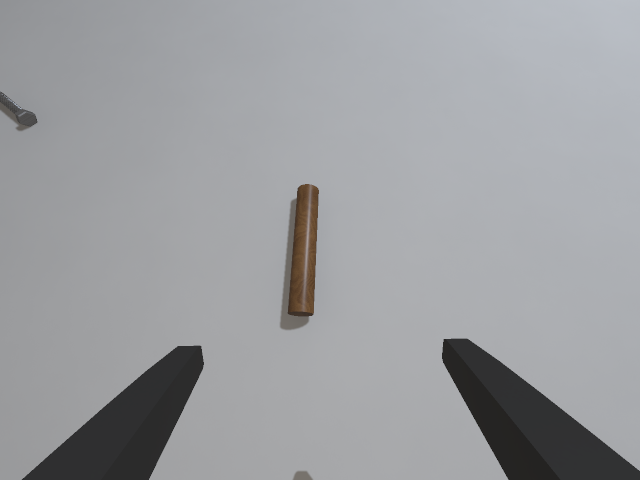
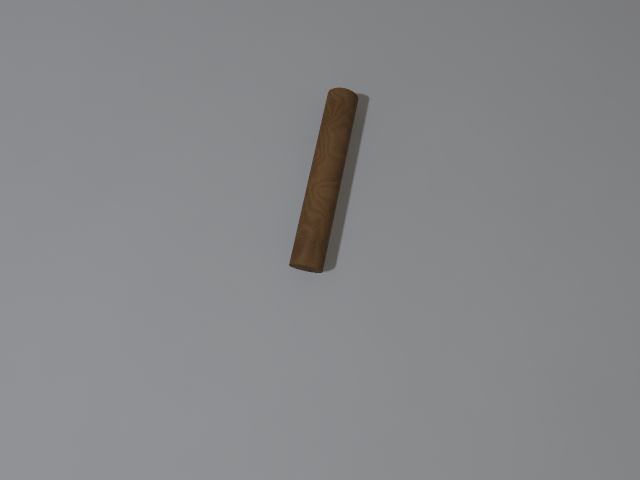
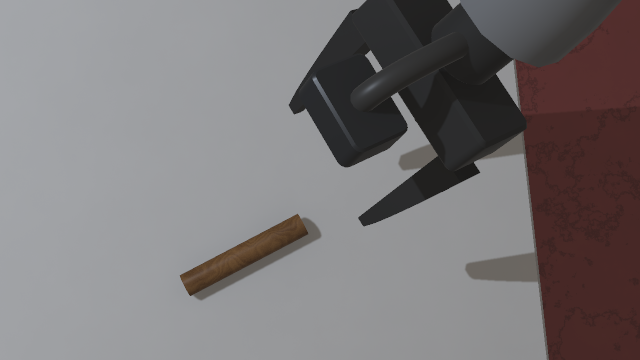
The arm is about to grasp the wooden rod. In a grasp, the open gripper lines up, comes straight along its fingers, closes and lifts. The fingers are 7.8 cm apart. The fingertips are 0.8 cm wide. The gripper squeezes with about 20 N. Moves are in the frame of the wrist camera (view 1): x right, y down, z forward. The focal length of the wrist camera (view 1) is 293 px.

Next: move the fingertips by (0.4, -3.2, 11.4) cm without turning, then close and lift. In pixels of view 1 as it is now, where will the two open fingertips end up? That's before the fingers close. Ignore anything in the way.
(271, 246) and (380, 244)

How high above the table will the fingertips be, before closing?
0.8 cm

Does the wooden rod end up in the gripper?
Yes.
